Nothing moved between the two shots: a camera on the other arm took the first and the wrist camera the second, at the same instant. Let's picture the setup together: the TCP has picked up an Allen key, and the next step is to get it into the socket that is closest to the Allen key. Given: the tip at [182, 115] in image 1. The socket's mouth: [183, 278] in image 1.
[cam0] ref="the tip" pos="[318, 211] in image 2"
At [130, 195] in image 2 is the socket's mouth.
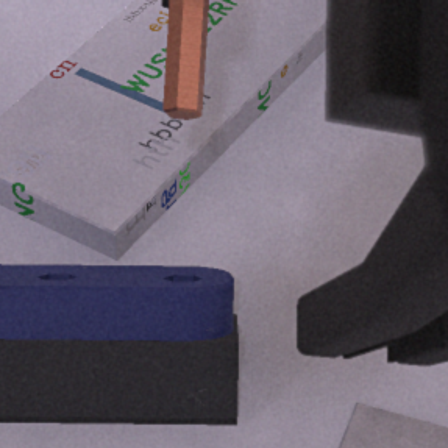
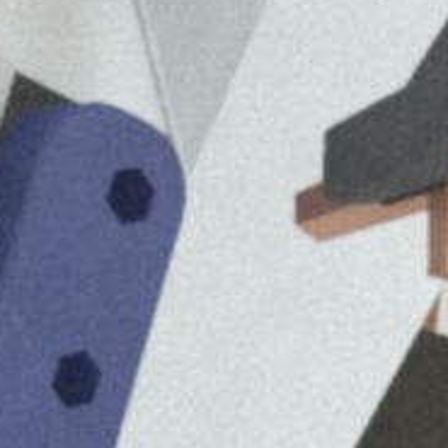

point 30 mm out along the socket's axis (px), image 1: [183, 147]
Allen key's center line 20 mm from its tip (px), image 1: [188, 23]
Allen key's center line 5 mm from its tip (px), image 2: [334, 206]
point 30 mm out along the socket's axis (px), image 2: [255, 195]
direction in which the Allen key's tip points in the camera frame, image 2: [-0.38, 0.01, 0.92]
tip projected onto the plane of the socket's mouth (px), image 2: [158, 210]
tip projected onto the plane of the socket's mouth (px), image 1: [181, 282]
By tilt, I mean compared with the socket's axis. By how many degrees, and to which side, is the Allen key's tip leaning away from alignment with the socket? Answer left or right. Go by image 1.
3 degrees, left
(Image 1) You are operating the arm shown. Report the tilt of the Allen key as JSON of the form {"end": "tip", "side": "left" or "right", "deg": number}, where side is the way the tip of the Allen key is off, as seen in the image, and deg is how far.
{"end": "tip", "side": "left", "deg": 3}
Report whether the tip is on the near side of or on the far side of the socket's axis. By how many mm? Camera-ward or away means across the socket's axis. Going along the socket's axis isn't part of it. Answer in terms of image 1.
near side, 6 mm
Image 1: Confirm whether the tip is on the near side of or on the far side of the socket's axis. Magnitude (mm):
near side, 6 mm
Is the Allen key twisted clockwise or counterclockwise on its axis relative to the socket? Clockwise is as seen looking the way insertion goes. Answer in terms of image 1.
counterclockwise
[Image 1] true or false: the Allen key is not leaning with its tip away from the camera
true
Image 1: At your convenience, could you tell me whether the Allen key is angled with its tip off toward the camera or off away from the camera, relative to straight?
Toward
